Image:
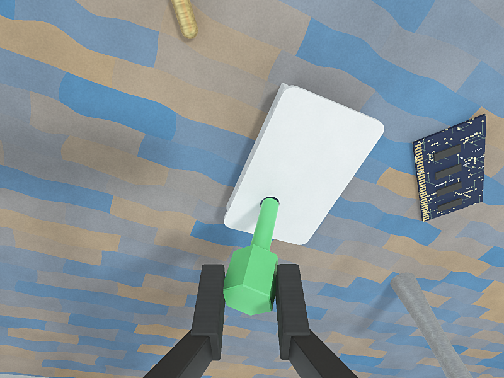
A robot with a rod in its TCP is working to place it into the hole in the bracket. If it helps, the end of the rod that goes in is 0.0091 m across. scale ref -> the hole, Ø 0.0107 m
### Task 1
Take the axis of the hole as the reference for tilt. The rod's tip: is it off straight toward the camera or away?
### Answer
Toward, by 2°.
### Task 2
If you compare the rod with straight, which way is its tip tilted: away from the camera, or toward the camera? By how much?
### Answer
Toward the camera, 2 degrees
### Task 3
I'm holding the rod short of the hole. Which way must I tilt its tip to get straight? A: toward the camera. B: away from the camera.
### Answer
B
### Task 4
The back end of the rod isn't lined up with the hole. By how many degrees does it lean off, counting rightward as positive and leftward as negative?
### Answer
-17°
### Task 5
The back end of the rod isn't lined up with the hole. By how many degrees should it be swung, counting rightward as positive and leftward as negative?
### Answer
+17°
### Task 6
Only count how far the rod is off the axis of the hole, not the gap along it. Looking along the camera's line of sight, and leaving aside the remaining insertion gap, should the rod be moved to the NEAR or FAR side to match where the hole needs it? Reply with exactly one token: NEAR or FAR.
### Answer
FAR
